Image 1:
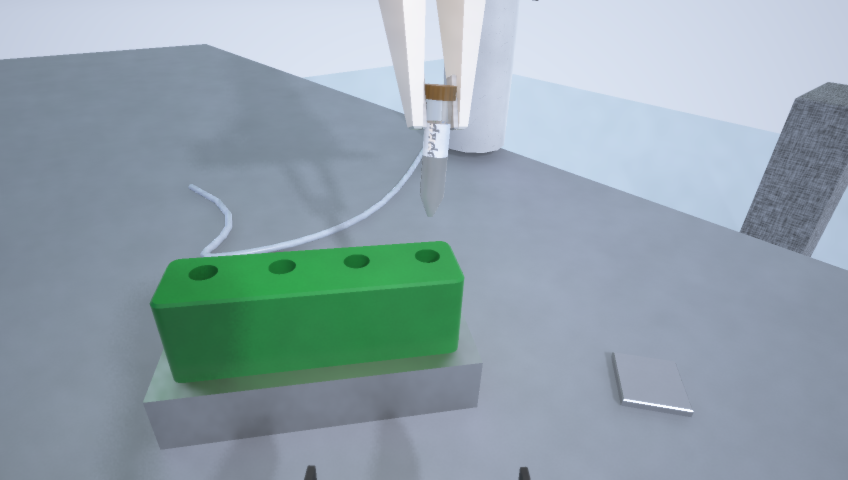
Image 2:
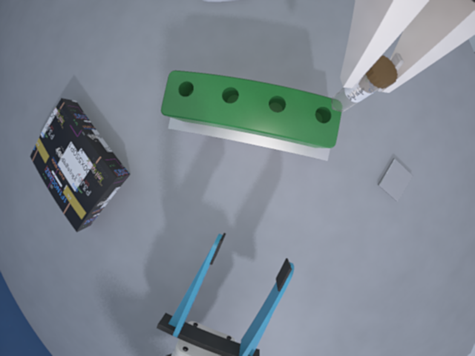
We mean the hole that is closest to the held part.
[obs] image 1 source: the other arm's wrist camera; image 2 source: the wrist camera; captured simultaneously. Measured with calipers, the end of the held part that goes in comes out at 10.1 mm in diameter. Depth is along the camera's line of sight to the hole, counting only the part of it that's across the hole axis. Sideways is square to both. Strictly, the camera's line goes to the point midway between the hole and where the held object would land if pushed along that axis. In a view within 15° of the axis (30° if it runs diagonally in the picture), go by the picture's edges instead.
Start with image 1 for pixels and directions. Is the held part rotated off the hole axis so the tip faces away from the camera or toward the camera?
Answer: Toward
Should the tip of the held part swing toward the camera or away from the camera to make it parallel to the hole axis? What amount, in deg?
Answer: 9 degrees away
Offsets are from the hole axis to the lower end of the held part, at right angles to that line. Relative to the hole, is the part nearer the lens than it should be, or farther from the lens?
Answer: Farther
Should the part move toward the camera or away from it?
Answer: toward
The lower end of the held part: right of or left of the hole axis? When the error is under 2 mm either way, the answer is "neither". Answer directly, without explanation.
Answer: neither
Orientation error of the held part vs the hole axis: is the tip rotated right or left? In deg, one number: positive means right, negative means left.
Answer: -2
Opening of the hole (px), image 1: (427, 255)
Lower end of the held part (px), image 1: (430, 216)
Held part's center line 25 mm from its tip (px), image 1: (434, 156)
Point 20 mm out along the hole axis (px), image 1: (429, 214)
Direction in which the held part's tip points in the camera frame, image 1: [-0.07, 0.93, 0.36]
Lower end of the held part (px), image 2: (333, 107)
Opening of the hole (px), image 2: (323, 115)
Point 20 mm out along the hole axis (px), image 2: (332, 110)
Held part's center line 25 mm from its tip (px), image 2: (353, 92)
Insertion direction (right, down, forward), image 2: [0.10, -0.13, 0.99]
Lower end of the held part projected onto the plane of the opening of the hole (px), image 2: (325, 112)
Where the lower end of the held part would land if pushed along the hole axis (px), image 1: (428, 253)
